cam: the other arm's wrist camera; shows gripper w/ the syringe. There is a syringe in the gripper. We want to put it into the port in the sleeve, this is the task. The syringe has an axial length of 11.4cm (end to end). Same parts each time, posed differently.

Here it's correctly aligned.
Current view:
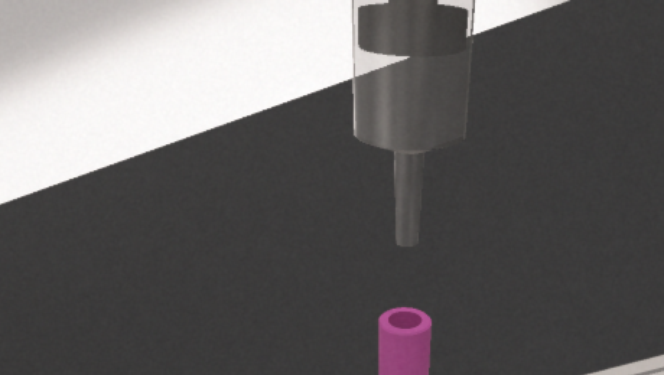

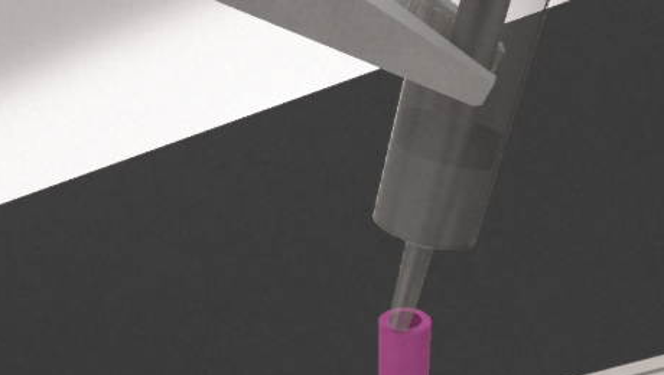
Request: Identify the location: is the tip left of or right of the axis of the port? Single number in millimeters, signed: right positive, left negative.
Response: -1
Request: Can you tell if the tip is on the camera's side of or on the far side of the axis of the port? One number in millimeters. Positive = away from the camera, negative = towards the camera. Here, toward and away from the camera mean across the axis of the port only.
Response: -5
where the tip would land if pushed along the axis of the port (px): (398, 332)

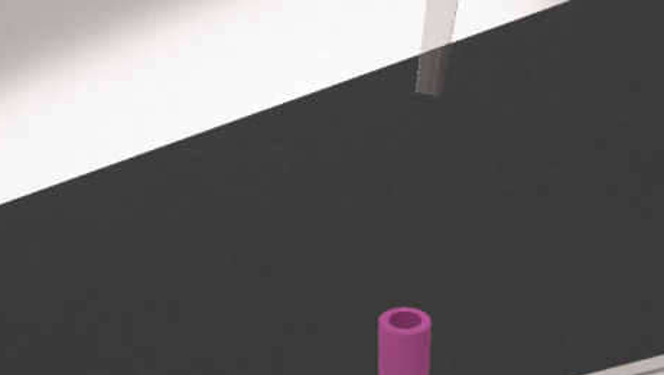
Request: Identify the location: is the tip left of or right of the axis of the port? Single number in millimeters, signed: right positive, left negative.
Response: 3
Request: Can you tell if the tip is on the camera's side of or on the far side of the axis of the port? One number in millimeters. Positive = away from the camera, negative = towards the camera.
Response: -1
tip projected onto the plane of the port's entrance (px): (419, 321)

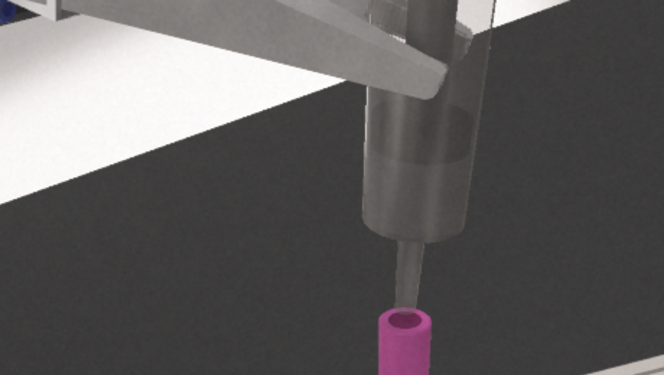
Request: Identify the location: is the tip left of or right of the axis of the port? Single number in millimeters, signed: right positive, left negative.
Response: 0
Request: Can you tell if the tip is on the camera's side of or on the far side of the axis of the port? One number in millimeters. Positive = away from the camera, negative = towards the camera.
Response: 2
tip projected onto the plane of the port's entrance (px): (404, 315)
